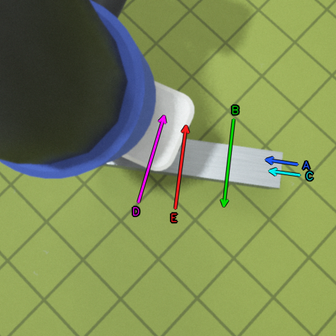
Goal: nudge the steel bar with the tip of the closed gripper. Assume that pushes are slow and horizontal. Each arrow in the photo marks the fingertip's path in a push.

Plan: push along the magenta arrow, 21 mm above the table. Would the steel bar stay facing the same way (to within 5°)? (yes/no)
no

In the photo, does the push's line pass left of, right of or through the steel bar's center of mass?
Left of it

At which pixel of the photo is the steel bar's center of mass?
(185, 158)

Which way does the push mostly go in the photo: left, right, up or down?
up

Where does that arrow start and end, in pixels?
From (138, 201) to (163, 116)
